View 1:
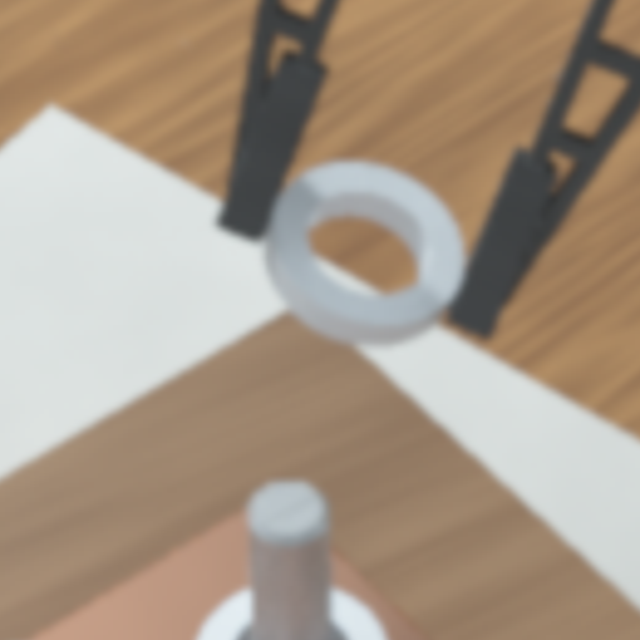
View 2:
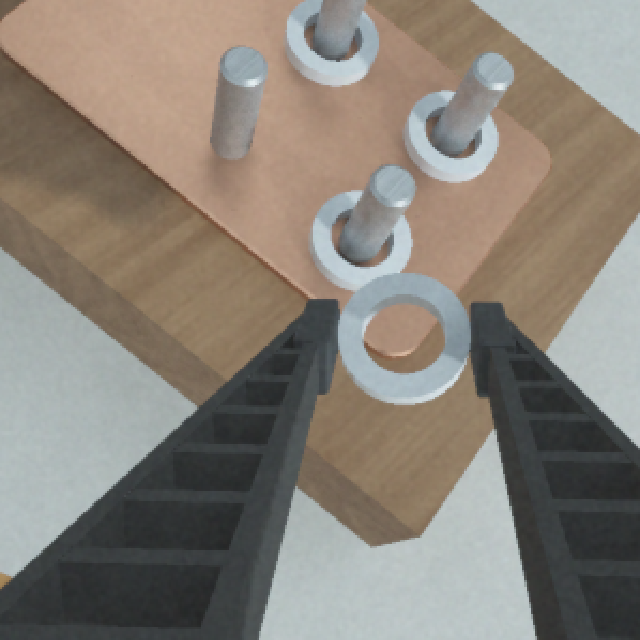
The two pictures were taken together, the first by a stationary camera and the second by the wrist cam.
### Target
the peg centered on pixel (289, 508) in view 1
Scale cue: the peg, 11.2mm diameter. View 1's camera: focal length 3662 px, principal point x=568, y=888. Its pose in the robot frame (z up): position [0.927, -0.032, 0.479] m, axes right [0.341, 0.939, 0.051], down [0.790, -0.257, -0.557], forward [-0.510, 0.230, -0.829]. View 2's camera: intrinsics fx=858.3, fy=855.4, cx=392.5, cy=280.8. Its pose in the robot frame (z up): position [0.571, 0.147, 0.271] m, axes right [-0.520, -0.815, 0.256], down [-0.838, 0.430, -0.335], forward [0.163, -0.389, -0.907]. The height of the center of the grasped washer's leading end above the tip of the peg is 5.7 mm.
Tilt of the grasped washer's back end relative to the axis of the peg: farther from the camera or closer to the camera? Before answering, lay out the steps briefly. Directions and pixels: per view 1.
Leading end at x=358, y=266
10 mm back along its center line: x=376, y=223
If it were straight, that would be at x=359, y=215
The difference has a component of 5.9 px closer to the camera
At about 5.31 px/mm, that's 5.9 / 5.31 = 1.1 mm
Its back end leans asin(1.1 / 10) = 6° that way, so its leading end points farther from the camera
So: Closer
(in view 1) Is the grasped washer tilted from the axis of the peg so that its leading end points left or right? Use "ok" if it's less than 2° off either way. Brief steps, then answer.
Leading end at x=358, y=266
10 mm back along its center line: x=376, y=223
If it were straight, that would be at x=359, y=215
The difference has a component of 17.5 px right
At about 7.3 px/mm, that's 17.5 / 7.3 = 2.4 mm
Its back end leans asin(2.4 / 10) = 14° that way, so its leading end points left
So: Left
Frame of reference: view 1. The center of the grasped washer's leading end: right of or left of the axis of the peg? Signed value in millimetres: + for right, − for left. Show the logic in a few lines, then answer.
Leading end at x=358, y=266, peg at x=289, y=508
Gap along the axis ≈ 5.7 mm
Pushed straight on, it lands at x=358, y=294
Its miss has a component of 71.3 px right
Scale that way ≈ 7.27 px/mm
Offset = 71.3 / 7.27 = 9.8 mm
So: 9.8
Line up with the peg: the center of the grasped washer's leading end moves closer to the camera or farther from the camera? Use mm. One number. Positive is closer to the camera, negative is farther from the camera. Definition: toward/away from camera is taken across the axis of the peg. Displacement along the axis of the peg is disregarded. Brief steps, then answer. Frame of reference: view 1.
View 1: leading end at x=358, y=266, peg at x=289, y=508
View 2: leading end at x=404, y=342, peg at x=394, y=183
Let g be the gap along the axis, d the offset away from view 1's camera, and s the offset to the right in view 1
s ≈ 9.8 mm
In view 1 it looks 33.4 mm out along the axis: 0.64 g + 0.77 d - 0.01 s = 33.4
In view 2 it looks -27.7 mm out along the axis: 0.51 g - 0.64 d - 0.58 s = -27.7
Solving: g = 5.6 mm, d = 38.9 mm
So: 38.9
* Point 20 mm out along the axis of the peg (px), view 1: x=287, y=409
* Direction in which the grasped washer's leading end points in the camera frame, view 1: [-0.29, 0.45, 0.85]
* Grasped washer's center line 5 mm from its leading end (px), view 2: x=404, y=334
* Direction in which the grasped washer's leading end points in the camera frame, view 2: [0.01, 0.39, 0.92]
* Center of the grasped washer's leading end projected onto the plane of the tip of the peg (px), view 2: x=397, y=349
